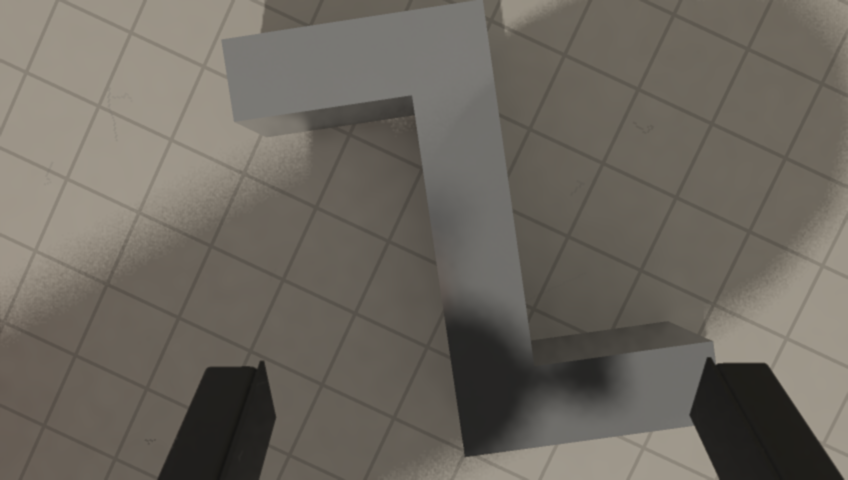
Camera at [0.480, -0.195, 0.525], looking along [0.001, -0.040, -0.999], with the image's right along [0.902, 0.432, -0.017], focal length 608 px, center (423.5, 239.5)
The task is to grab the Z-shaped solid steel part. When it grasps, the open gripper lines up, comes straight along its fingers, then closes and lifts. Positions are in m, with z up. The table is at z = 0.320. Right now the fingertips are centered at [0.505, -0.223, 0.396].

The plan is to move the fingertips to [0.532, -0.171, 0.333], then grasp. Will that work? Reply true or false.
false
